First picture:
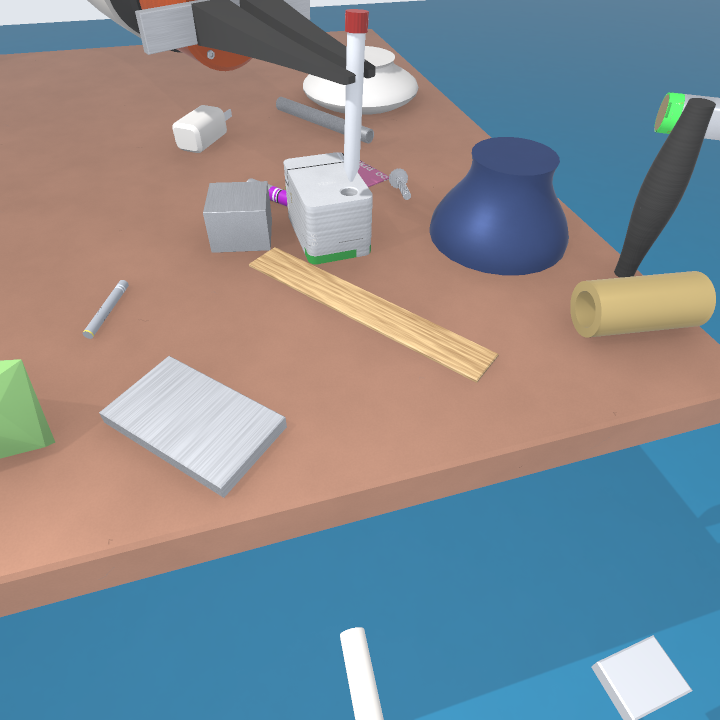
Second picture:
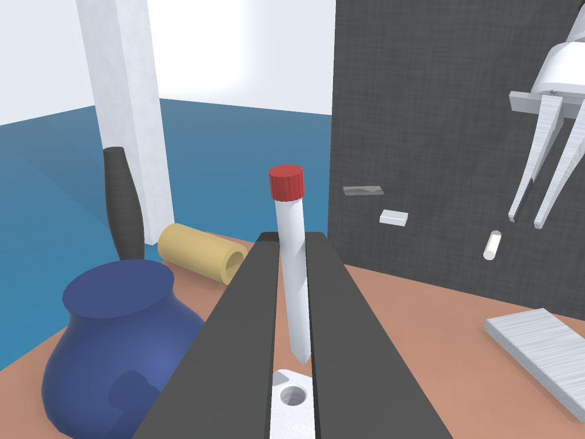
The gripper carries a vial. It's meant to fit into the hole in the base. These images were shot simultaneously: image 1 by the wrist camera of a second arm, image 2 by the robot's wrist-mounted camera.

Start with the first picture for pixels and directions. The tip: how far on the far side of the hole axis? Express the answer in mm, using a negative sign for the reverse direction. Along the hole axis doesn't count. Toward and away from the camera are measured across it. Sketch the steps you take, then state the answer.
The first picture: tip at (351, 180), hole at (349, 191)
The second picture: tip at (303, 362), hole at (292, 394)
Let g be the gap along the axis, d the offset away from the first picture's camera, and s the offset to the right in the first picture
s ≈ 1.1 mm
In the first picture it looks 5.7 mm out along the axis: 0.88 g + 0.47 d = 5.7
In the second picture it looks 12.1 mm out along the axis: 0.69 g - 0.54 d + 0.48 s = 12.1
Solving: g = 10.7 mm, d = -7.8 mm
=> -7.8

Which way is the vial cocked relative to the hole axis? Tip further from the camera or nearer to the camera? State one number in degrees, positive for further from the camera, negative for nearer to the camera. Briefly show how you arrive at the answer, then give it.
If it were straight, the vial would be seen about 63° from end-on
It's seen about 68° from end-on
Its tail end leans 68 - 63 = 5° further from the camera, so its tip points nearer to the camera
=> -5

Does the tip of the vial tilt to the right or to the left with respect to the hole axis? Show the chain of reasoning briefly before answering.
Tip at (351, 180)
50 mm back along its center line: (354, 87)
If it were straight, that would be at (351, 89)
The difference has a component of 3.1 px to the right
At about 1.93 px/mm, that's 3.1 / 1.93 = 1.6 mm
Its tail end leans asin(1.6 / 50) = 2° that way, so its tip points to the left
=> left
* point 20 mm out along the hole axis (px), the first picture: (349, 159)
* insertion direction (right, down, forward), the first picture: [-0.01, 0.70, 0.72]
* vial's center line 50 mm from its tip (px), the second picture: (293, 258)
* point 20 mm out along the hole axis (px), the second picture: (292, 355)
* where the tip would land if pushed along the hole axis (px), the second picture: (303, 382)
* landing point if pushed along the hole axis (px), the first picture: (351, 197)
